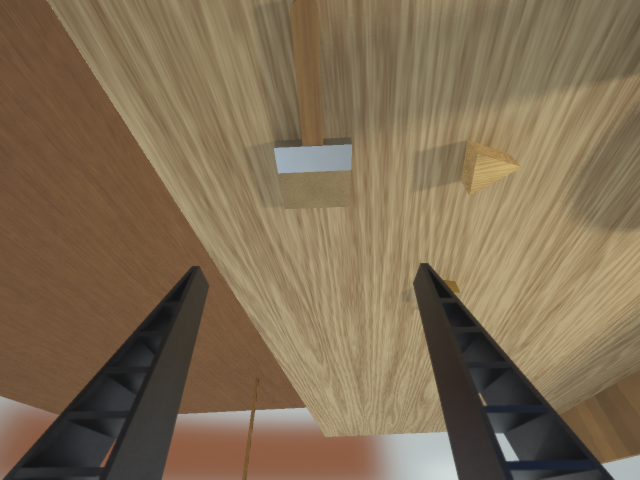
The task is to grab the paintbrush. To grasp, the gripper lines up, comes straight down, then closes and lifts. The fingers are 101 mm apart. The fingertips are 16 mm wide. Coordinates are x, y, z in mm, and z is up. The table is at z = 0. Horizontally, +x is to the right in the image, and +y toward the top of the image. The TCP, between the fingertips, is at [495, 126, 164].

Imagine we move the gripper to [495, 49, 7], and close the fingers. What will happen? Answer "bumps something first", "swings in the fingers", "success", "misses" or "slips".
success

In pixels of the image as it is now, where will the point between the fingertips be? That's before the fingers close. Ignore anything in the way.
[313, 198]
